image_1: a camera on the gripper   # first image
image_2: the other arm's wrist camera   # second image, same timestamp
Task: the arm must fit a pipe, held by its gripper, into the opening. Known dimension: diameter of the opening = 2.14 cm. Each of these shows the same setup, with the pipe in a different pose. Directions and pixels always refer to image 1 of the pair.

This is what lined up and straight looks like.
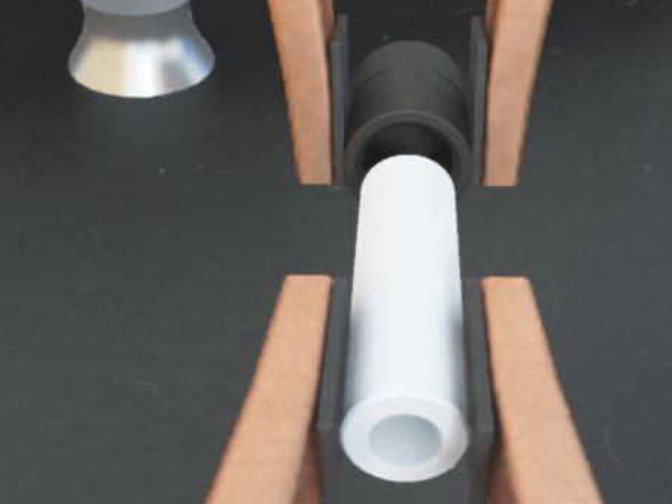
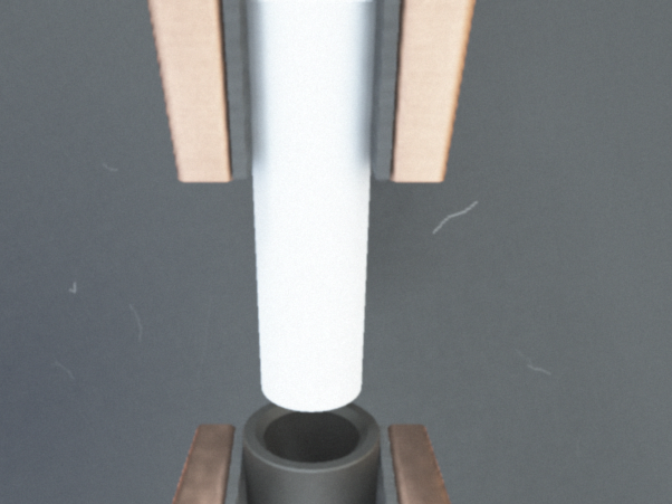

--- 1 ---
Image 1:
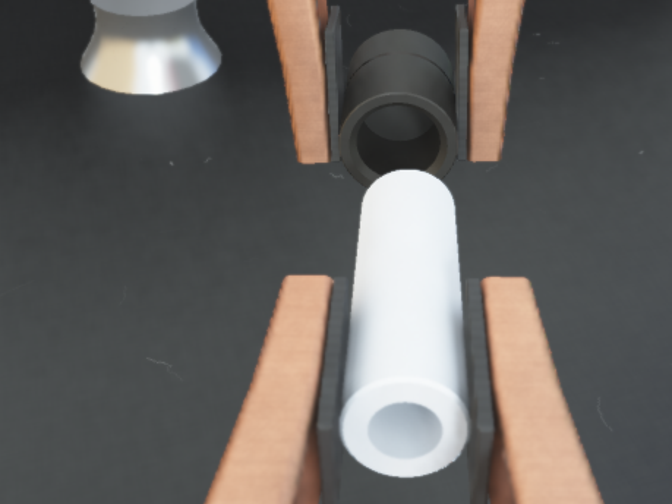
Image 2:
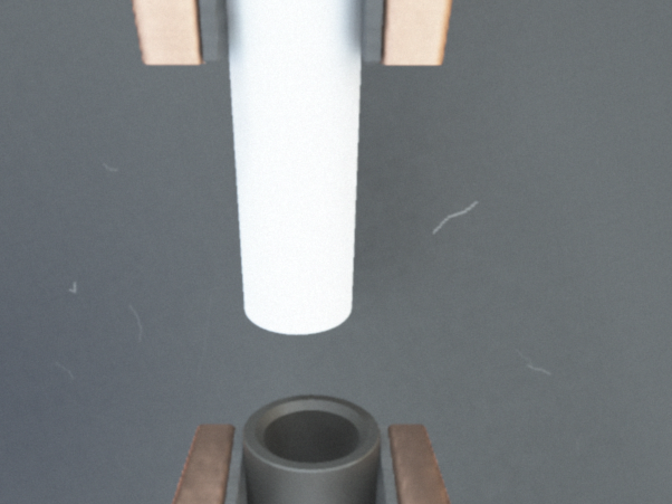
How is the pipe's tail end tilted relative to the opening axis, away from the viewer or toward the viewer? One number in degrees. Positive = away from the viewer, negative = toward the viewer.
-5
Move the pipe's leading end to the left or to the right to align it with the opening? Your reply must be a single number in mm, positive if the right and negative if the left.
-3
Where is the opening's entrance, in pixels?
(398, 146)
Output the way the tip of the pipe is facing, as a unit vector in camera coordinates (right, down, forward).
[0.01, -0.48, 0.88]
